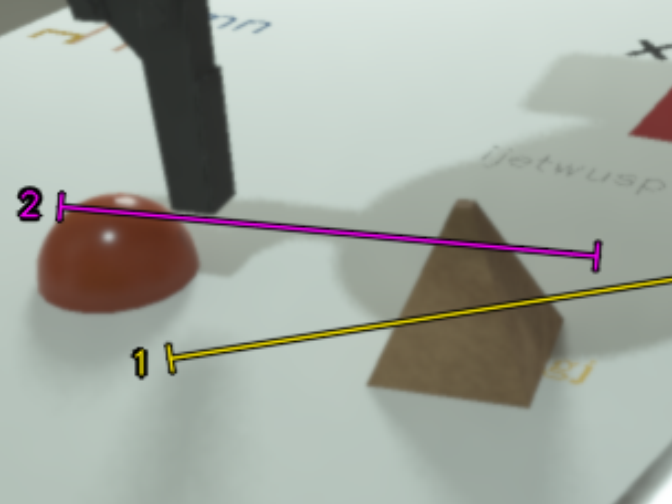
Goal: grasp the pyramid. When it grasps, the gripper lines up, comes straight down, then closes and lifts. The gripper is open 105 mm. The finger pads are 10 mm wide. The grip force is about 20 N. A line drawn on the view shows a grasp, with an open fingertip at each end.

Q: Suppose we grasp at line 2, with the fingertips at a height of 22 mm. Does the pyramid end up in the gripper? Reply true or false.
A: true
